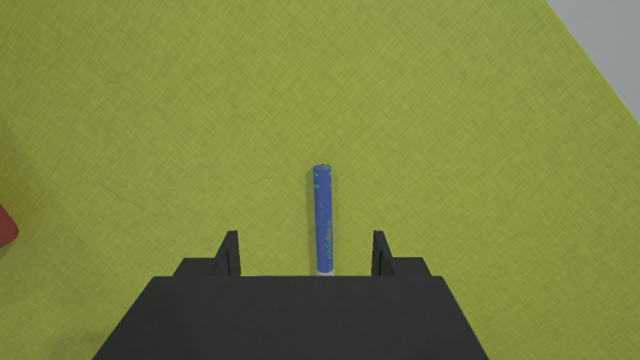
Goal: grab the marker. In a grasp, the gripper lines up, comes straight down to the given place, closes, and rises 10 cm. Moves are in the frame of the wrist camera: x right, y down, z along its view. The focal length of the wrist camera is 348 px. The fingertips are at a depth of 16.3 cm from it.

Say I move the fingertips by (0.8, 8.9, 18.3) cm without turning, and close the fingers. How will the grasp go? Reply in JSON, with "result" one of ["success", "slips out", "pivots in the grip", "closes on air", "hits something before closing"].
{"result": "success"}
